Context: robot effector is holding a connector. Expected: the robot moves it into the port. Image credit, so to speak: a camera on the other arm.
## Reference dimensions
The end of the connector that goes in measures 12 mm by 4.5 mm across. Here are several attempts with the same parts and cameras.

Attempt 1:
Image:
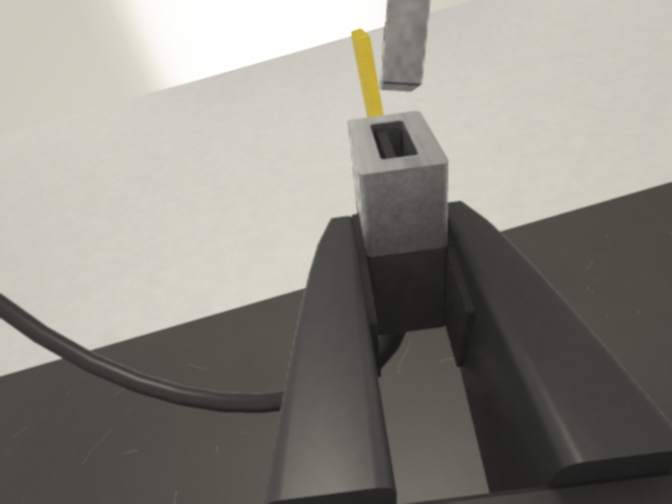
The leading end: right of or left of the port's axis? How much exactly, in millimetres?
1 mm right

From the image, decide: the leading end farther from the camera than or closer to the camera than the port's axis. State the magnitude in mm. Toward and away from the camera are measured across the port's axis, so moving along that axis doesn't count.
5 mm closer

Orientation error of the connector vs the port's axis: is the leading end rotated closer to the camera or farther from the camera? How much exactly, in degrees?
22 deg closer

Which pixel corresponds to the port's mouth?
(392, 138)

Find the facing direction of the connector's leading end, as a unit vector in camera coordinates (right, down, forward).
[-0.06, 0.96, 0.27]

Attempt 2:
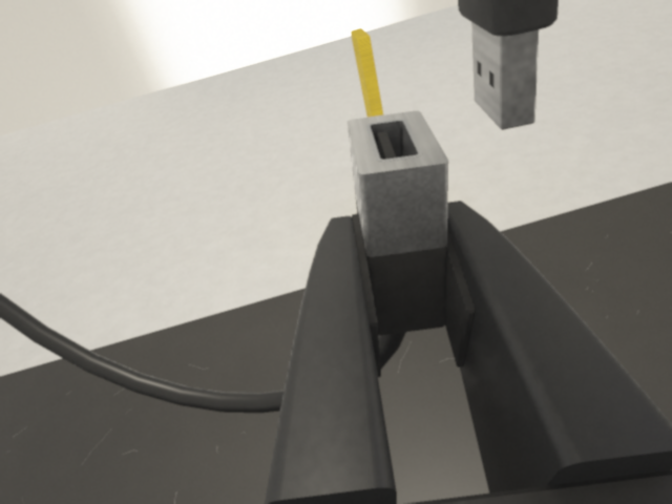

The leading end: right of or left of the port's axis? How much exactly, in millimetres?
15 mm right

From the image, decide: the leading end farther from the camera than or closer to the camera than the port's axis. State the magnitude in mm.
4 mm farther

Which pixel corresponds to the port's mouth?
(392, 138)

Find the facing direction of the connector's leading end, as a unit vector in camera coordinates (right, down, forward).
[0.19, 0.80, 0.57]

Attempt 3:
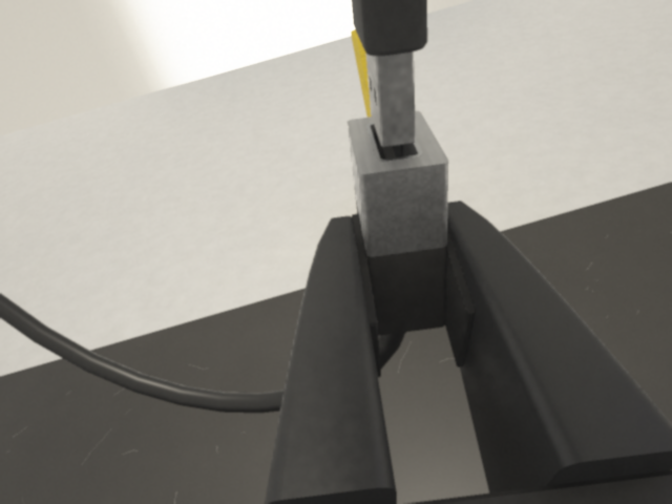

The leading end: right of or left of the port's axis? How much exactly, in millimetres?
0 mm

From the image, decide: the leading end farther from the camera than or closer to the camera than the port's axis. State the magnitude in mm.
0 mm

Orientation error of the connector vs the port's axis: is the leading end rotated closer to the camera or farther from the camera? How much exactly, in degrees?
0 deg

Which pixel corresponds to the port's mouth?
(392, 138)

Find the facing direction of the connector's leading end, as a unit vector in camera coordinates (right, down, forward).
[0.12, 0.80, 0.59]

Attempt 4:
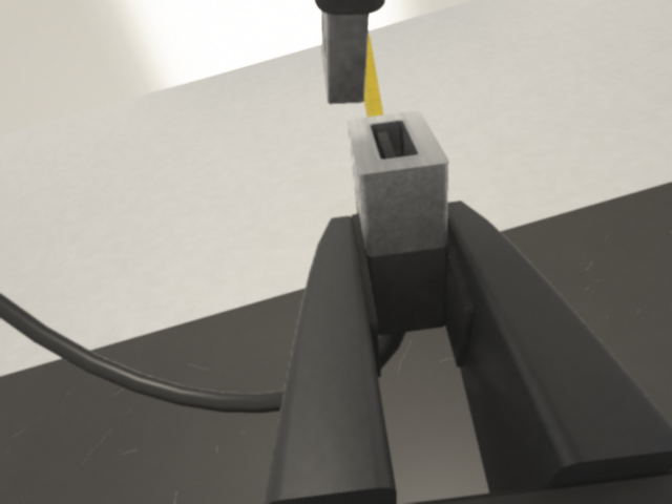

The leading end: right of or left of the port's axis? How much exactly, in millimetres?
6 mm left

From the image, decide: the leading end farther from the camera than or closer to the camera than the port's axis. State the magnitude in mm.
1 mm closer

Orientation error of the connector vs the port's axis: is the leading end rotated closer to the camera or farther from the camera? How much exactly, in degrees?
15 deg farther

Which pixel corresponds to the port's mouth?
(392, 138)

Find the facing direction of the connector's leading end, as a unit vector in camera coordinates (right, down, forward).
[-0.01, 0.63, 0.78]

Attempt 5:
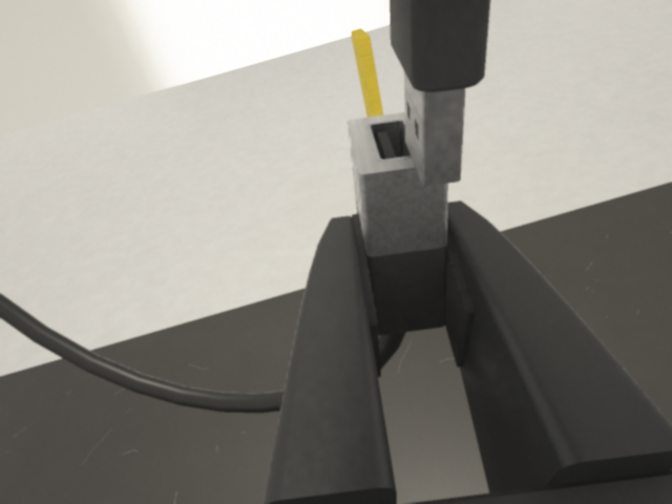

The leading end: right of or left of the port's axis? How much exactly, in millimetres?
5 mm right

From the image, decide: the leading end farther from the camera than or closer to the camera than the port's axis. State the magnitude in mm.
8 mm closer

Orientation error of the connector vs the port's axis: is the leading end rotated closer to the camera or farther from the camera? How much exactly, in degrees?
2 deg farther

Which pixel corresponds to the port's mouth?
(392, 138)

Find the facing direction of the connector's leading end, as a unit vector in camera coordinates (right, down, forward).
[0.11, 0.78, 0.62]

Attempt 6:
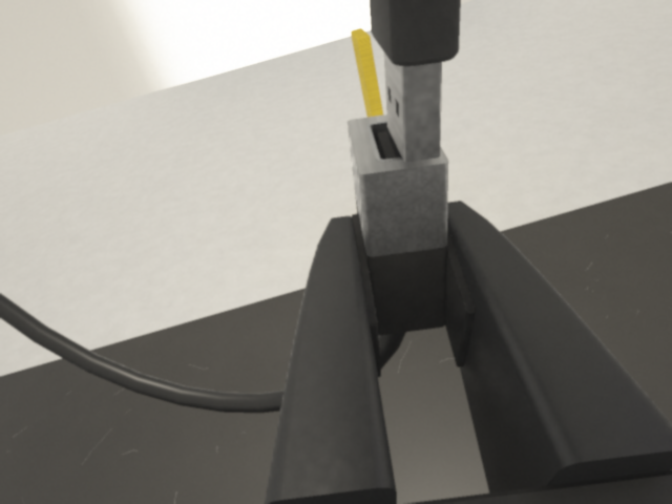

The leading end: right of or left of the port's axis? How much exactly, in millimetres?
3 mm right

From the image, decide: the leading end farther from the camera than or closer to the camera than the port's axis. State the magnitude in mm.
4 mm closer

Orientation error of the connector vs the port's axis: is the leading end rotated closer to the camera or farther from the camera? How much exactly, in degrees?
0 deg

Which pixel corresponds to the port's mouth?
(392, 138)

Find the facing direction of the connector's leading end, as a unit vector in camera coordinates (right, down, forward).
[0.11, 0.81, 0.58]

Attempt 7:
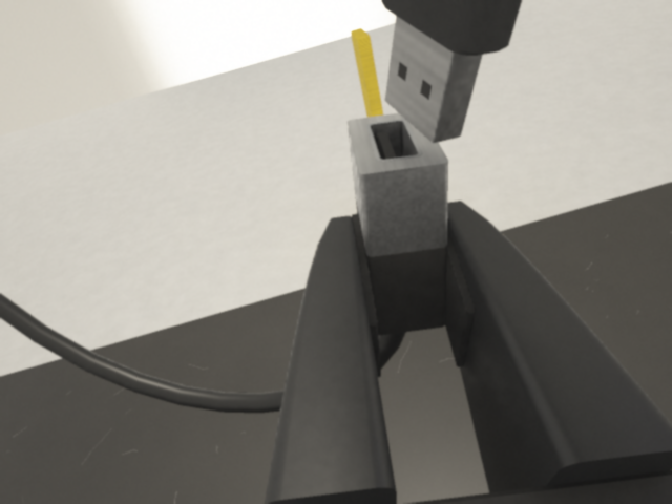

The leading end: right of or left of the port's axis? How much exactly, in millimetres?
4 mm right

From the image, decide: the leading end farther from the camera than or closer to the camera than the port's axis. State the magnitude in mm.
2 mm closer

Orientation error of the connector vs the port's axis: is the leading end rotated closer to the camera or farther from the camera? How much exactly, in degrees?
7 deg farther

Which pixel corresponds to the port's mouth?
(392, 138)

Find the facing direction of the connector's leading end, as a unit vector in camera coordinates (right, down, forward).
[-0.06, 0.71, 0.70]

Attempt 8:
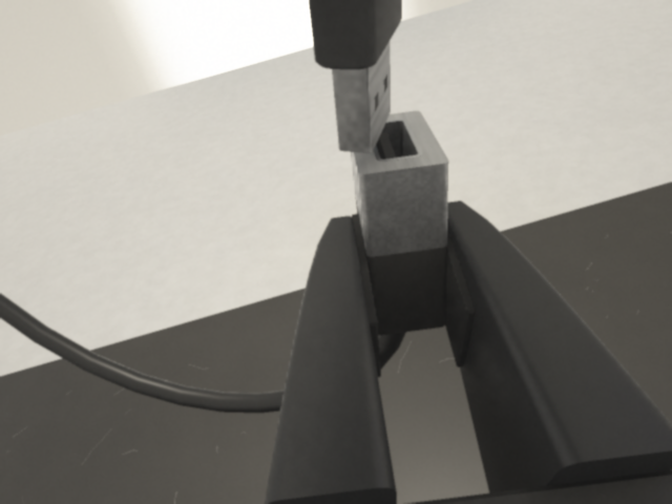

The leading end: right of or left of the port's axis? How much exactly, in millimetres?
4 mm left

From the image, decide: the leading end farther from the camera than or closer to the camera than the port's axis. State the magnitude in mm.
1 mm closer

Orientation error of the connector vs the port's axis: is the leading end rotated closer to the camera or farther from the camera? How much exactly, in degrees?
6 deg farther

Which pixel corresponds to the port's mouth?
(392, 138)

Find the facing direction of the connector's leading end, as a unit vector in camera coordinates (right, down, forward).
[0.08, 0.74, 0.67]
